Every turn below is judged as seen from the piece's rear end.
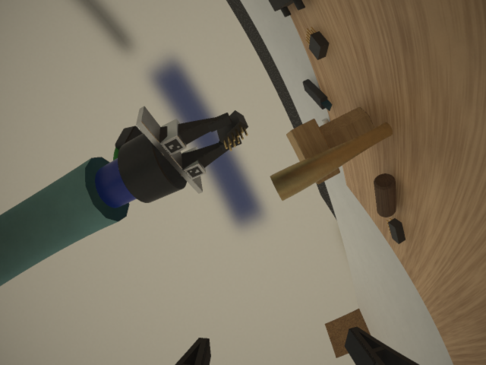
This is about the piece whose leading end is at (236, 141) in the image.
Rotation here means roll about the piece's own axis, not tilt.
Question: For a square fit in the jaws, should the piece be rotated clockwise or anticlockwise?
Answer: Anticlockwise
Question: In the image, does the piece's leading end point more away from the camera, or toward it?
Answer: Toward
